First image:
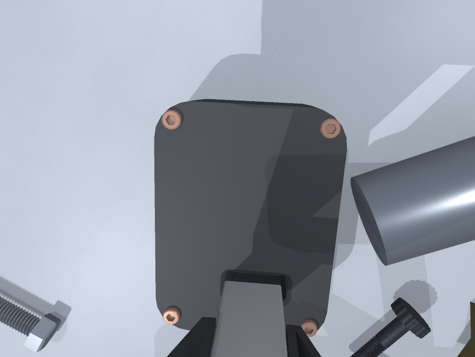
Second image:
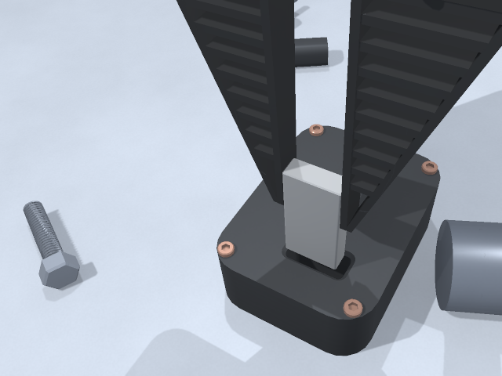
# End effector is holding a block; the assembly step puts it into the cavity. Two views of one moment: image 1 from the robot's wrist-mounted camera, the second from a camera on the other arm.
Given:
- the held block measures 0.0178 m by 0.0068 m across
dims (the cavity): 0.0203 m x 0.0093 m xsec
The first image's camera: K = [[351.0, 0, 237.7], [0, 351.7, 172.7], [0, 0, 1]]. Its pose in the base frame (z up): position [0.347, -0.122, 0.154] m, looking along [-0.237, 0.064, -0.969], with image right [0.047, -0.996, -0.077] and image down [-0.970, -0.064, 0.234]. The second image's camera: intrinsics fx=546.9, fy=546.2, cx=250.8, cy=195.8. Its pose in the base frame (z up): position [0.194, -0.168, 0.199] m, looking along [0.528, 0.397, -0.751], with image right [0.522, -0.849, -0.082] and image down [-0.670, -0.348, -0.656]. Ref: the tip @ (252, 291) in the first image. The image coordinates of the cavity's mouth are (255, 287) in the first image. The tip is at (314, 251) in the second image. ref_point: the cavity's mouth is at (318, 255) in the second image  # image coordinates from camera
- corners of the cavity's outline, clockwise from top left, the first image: (224, 272), (288, 277), (286, 303), (223, 298)
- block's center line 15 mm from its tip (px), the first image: (250, 322)
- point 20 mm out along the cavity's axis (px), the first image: (253, 329)
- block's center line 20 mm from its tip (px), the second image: (315, 211)
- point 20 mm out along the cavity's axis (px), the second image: (318, 216)
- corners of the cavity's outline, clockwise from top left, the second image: (297, 233), (353, 257), (340, 278), (283, 253)
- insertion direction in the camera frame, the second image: [0.08, 0.66, 0.75]
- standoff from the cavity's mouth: 1.8 mm
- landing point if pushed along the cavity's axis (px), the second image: (314, 254)
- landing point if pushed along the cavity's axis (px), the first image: (252, 288)
